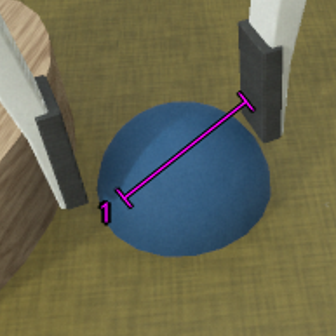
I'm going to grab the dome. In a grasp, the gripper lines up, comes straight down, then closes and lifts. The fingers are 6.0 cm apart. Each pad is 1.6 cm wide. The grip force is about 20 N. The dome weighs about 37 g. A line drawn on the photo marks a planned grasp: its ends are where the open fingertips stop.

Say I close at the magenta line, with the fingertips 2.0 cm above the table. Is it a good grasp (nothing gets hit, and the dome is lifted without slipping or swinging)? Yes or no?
No
